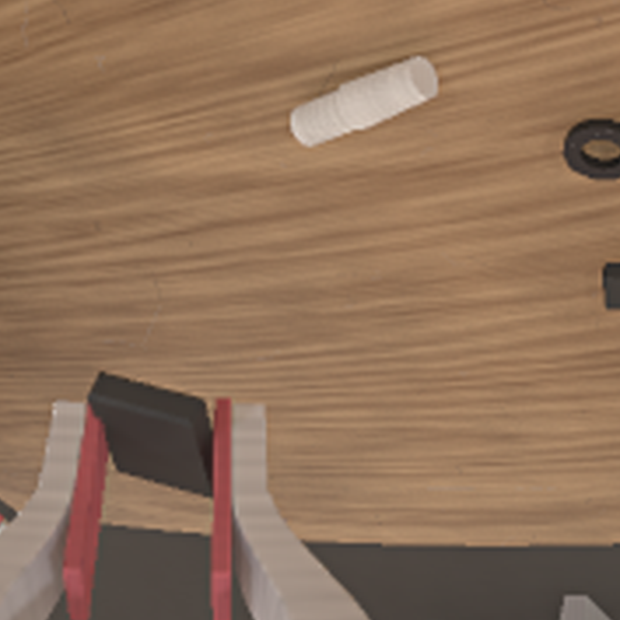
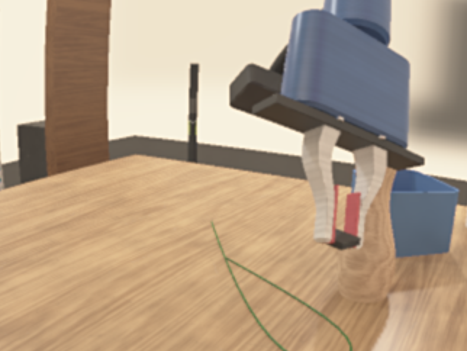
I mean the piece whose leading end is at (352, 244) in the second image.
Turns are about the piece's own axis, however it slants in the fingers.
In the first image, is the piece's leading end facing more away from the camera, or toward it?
Away

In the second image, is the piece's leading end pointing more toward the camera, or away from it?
Toward

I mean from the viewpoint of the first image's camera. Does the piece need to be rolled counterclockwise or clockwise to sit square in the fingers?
Counterclockwise
